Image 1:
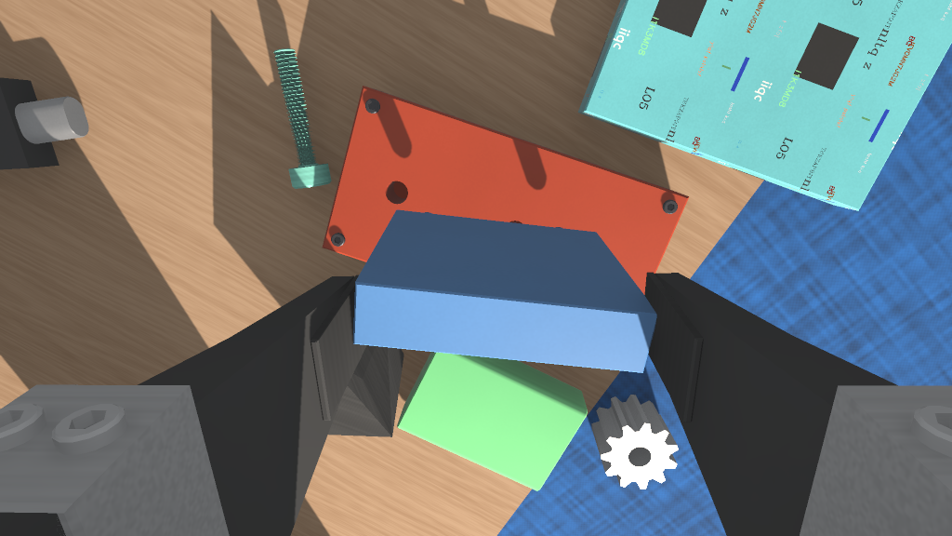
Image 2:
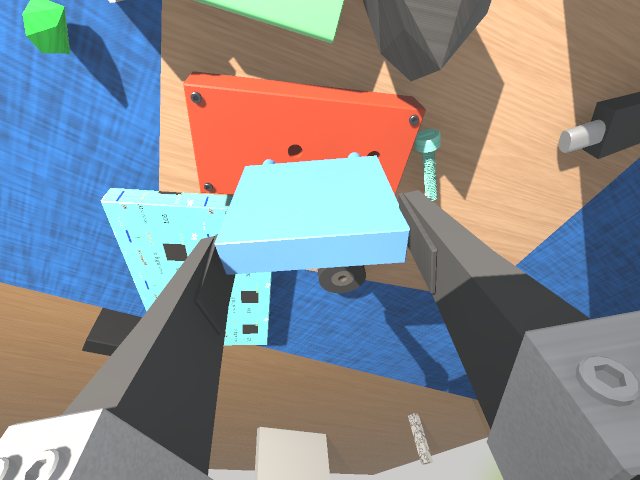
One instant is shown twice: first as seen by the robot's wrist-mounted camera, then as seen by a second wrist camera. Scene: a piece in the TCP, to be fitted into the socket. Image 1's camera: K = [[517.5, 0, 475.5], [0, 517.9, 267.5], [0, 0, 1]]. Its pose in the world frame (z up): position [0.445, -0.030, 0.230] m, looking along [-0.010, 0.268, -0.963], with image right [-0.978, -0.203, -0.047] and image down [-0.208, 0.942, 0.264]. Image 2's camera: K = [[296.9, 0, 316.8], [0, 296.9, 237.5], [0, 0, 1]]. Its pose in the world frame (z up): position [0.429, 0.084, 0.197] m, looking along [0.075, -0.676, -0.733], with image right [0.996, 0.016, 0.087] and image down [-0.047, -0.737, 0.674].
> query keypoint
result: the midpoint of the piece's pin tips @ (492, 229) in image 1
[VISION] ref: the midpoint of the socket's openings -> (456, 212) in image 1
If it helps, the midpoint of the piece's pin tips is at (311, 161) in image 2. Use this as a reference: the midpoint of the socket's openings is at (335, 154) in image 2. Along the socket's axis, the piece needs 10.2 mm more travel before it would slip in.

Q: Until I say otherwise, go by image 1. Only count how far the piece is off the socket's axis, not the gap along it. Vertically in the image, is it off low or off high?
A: Low
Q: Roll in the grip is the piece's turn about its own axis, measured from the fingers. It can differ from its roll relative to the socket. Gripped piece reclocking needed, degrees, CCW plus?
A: +8°
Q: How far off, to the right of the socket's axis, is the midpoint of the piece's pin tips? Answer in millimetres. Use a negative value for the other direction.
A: 13.8
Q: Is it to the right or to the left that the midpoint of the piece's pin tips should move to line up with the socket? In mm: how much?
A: left, 13.8 mm
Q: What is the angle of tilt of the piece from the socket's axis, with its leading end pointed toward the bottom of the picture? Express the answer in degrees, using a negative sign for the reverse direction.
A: -5
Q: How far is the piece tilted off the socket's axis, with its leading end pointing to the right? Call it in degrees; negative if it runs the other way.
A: -3
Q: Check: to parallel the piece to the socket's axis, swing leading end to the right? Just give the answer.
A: yes
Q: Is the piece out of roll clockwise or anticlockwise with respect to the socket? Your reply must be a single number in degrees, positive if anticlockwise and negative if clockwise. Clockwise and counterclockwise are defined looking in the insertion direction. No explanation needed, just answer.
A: 11
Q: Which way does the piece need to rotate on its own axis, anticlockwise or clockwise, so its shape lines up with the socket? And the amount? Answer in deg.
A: clockwise, 11°
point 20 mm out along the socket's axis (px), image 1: (451, 222)
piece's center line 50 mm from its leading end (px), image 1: (499, 283)
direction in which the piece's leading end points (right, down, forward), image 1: [0.00, -0.35, 0.94]
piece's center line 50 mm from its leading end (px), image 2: (312, 211)
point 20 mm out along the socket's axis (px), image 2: (340, 172)
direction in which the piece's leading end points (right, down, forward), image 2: [-0.02, -0.61, 0.79]
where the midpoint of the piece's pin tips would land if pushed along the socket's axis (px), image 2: (310, 153)
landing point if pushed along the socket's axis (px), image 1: (493, 223)
